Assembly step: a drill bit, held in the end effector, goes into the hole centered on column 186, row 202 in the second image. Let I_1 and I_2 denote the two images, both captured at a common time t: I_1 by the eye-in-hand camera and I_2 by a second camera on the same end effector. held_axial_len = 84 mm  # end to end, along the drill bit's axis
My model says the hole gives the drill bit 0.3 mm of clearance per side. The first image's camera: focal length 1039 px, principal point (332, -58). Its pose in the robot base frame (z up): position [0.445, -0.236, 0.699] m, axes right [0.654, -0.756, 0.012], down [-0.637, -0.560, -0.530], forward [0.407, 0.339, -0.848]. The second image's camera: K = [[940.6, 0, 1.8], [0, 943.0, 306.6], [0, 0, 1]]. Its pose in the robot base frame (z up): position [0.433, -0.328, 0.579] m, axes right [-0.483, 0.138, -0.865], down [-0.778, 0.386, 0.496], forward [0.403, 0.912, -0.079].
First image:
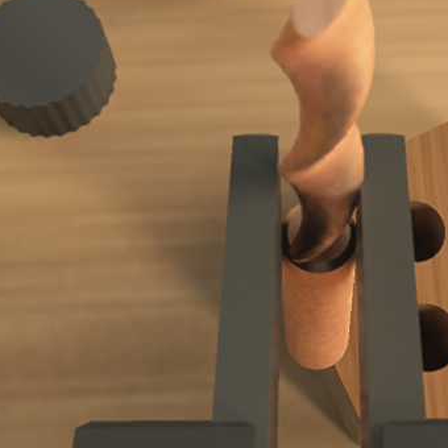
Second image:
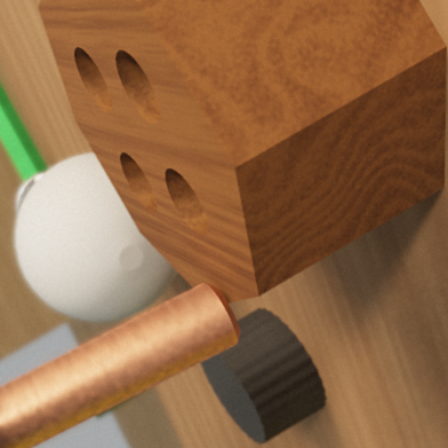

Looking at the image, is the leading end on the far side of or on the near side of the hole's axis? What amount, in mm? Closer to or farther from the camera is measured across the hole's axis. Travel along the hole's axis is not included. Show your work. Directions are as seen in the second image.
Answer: The second image: leading end at (225, 310), hole at (186, 202)
The first image: leading end at (316, 338), hole at (426, 337)
Let g be the gap along the axis, d the offset away from the second image's camera, and s the offset downward in the second image
s ≈ 13.7 mm
In the second image it looks 2.4 mm out along the axis: 0.96 g + 0.3 d - 0.02 s = 2.4
In the first image it looks -13.7 mm across the axis (right is positive): -0.82 d - 0.57 s = -13.7
Solving: g = 0.5 mm, d = 7.2 mm
Final answer: 7.2 mm to the far side
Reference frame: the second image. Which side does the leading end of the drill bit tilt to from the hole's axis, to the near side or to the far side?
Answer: near side
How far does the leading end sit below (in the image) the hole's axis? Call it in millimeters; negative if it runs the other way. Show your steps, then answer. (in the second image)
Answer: Leading end at (225, 310), hole at (186, 202)
Gap along the axis ≈ 0.5 mm
Pushed straight in, it lands at (229, 308)
Its miss has a component of 112.8 px toward the bottom of the picture
Scale that way ≈ 8.22 px/mm
Offset = 112.8 / 8.22 = 13.7 mm
Final answer: 13.7
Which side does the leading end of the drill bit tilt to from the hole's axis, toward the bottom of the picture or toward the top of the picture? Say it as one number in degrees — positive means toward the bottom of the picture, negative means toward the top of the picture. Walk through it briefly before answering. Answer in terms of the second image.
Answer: Leading end at (225, 310)
30 mm back along its center line: (12, 418)
If it were straight, that would be at (19, 431)
The difference has a component of 13.3 px toward the top of the picture
At about 8.1 px/mm, that's 13.3 / 8.1 = 1.6 mm
Its rear end leans asin(1.6 / 30) = 3° that way, so its leading end points toward the bottom of the picture
Final answer: 3
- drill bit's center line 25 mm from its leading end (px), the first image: (318, 274)
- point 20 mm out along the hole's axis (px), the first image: (441, 304)
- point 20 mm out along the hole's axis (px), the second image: (41, 286)
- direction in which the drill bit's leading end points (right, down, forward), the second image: [0.89, -0.45, -0.01]
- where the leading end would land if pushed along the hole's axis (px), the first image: (316, 339)
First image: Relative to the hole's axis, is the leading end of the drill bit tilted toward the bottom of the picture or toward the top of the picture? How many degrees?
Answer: 6 degrees down
